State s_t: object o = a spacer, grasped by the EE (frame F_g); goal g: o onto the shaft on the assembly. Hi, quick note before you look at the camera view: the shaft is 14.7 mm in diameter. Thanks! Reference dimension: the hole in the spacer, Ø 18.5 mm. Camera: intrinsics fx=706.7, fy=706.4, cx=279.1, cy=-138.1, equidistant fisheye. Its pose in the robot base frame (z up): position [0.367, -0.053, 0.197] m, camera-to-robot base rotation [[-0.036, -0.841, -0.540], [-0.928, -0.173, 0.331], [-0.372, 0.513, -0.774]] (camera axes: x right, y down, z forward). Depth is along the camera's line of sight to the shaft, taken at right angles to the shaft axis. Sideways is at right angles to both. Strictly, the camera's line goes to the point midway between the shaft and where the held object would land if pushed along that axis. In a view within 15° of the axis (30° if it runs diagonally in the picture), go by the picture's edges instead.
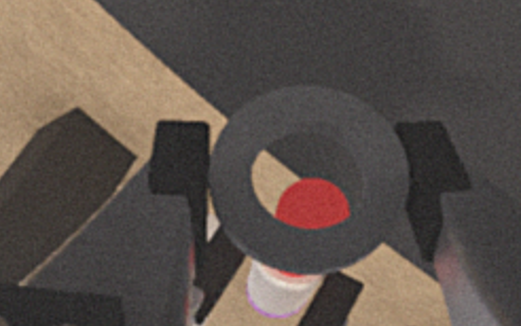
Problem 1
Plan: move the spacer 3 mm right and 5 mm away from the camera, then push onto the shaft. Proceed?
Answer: Yes. It's already straight, so go ahead.
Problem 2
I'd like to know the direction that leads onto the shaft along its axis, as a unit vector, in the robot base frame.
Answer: [-0.97, 0.19, -0.16]
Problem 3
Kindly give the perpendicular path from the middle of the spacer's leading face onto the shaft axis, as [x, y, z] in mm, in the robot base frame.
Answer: [0.2, -2.9, -4.7]
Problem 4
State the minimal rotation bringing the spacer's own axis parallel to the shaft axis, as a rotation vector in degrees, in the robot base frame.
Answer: [0, 0, 0]
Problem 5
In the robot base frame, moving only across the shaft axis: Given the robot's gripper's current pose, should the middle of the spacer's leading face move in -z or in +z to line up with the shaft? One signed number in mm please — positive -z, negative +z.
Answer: 5
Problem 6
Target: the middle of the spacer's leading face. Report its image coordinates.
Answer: [307, 182]
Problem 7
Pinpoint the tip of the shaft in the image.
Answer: [313, 211]
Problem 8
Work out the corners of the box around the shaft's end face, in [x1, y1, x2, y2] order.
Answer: [276, 178, 349, 245]
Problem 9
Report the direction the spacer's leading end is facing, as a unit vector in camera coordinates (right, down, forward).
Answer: [-0.08, 0.70, 0.71]
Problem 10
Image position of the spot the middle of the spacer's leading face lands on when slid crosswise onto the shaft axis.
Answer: [333, 164]
